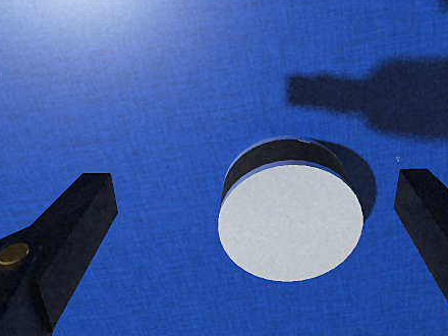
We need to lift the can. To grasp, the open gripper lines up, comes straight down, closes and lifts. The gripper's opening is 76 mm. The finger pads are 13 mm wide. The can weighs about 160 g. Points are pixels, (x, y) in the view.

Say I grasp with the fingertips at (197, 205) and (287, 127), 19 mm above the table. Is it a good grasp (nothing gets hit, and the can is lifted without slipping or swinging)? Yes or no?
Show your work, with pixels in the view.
Way in: clear.
The fingers overlap it by 16 mm from their tips.
They meet a corner or a slope.
That's too steep for friction to hold.
Answer: No
